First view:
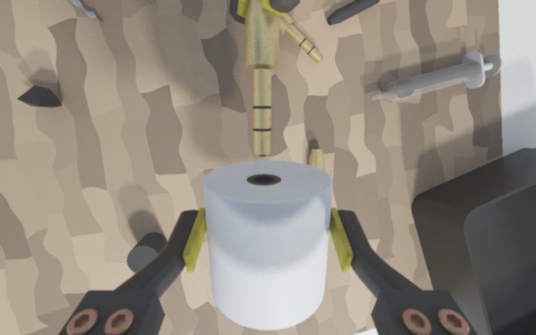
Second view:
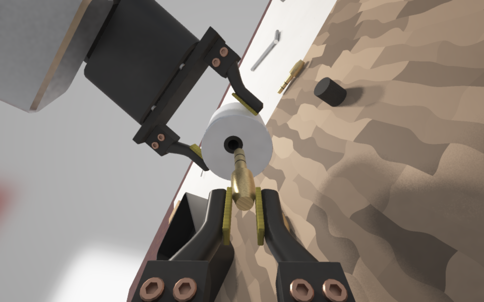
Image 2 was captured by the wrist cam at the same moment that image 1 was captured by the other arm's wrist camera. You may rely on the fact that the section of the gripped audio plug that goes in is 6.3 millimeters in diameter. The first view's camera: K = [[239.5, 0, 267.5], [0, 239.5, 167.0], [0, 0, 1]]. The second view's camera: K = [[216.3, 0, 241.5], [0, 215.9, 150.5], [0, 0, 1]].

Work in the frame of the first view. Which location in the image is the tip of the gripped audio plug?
[262, 155]

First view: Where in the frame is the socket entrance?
[263, 179]

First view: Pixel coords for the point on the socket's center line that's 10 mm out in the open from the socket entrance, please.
[263, 151]

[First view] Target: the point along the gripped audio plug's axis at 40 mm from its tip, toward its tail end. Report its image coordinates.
[262, 33]

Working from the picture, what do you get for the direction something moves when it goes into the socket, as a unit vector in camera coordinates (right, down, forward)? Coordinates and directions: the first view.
[0.00, 0.96, 0.28]

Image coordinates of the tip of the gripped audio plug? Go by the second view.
[239, 152]

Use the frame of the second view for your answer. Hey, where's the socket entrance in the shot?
[233, 144]

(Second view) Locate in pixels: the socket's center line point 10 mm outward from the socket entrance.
[233, 150]

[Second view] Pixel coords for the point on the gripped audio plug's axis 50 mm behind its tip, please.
[244, 202]

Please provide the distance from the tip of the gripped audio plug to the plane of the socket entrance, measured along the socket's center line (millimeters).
7.7 mm

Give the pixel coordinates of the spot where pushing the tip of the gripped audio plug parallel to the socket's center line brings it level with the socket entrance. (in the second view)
[238, 147]

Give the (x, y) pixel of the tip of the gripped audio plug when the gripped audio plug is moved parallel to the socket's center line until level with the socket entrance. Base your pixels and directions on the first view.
[262, 175]

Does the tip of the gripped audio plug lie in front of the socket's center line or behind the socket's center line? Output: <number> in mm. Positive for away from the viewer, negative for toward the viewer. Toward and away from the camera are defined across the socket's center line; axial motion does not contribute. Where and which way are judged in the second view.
2.1

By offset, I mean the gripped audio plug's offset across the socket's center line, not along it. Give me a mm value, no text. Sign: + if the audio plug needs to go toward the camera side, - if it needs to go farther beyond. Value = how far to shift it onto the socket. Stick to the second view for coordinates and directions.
2.1

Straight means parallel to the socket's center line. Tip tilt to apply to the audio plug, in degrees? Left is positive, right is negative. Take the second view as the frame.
-2°

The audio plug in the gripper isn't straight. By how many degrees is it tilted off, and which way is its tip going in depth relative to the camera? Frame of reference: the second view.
2°, tip toward the camera

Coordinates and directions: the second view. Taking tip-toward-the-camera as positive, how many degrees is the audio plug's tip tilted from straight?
2 degrees

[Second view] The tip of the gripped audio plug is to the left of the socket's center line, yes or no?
No

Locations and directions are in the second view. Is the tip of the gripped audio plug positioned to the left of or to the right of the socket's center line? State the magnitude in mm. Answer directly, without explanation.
Right, 3.6 mm
